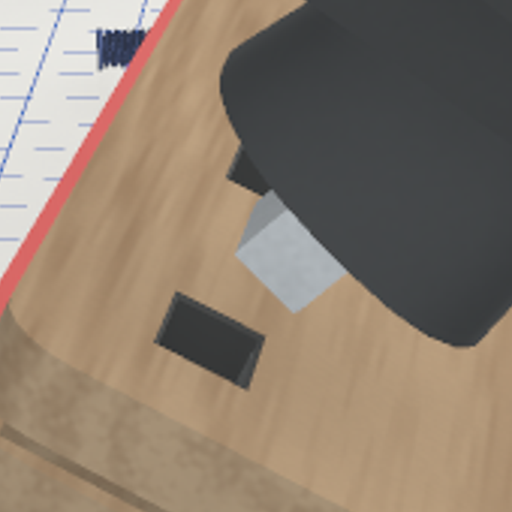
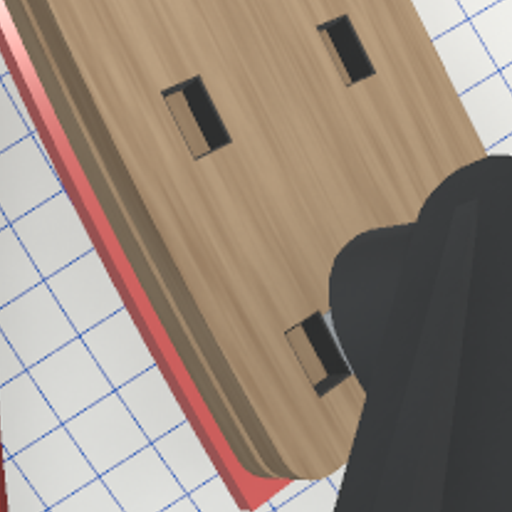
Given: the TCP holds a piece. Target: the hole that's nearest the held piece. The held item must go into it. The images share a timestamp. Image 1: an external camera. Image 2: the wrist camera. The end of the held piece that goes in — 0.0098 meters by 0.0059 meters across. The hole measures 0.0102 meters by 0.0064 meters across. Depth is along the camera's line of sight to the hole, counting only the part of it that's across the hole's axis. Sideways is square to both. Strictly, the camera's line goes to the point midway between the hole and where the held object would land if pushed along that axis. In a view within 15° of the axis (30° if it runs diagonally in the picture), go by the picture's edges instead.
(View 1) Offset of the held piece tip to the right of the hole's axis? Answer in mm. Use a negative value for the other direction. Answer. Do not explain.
+1

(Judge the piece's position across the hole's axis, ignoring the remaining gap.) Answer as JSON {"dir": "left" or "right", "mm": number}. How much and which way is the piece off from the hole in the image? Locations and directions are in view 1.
{"dir": "right", "mm": 1}

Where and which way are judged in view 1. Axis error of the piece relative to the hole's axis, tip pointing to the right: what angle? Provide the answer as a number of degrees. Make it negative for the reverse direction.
-20.3

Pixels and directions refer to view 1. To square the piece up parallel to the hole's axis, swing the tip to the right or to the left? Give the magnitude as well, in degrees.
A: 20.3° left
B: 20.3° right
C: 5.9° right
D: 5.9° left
B

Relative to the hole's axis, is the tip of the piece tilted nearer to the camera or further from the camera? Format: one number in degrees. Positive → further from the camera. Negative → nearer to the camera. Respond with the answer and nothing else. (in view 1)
+1.6

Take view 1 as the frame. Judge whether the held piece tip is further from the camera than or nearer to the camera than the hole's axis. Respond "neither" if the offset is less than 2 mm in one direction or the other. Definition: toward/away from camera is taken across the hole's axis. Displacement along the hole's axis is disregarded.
neither
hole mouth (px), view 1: (211,339)
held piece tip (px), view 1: (272,259)
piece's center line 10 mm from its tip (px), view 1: (377,172)
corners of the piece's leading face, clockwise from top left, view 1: (252,208), (308,264), (292,313), (234,255)
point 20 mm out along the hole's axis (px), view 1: (338,100)
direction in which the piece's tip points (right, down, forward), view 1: [-0.62, 0.65, 0.44]
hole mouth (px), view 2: (319,353)
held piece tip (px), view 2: (346,336)
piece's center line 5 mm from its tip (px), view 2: (375,328)
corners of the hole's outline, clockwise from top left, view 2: (286,333), (318,313), (350,372), (319,394)
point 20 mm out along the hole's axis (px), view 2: (401,340)
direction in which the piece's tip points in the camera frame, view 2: [-0.82, 0.31, 0.48]
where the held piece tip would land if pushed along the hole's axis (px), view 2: (320,341)
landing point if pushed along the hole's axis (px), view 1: (229,340)

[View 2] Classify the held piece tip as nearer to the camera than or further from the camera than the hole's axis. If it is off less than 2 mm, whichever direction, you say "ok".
ok

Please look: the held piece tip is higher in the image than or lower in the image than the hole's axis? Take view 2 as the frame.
higher

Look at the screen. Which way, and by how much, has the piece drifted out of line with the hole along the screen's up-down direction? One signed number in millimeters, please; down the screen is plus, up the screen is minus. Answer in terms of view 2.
-2 mm
